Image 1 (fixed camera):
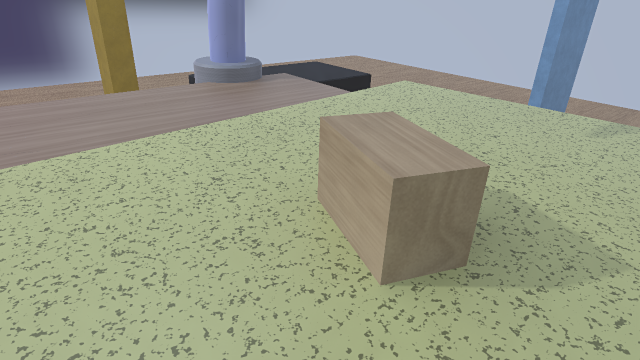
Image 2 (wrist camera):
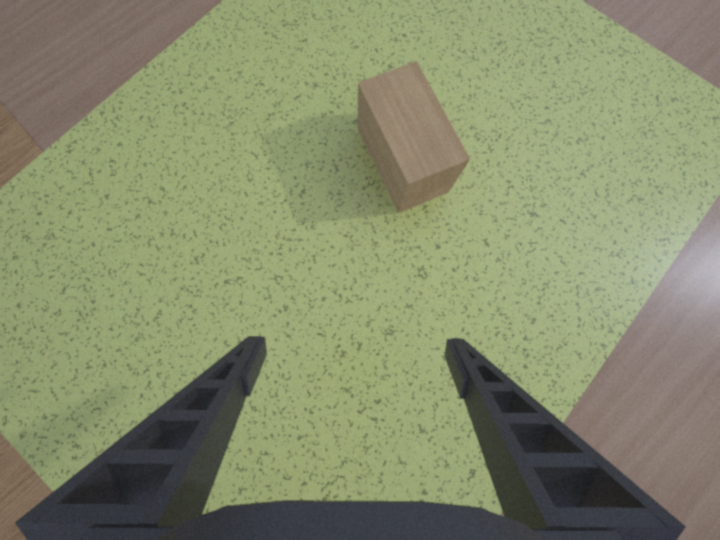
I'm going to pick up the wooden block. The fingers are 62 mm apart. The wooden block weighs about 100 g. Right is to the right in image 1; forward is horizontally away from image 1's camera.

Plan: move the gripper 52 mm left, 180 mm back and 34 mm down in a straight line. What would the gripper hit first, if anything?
Nothing
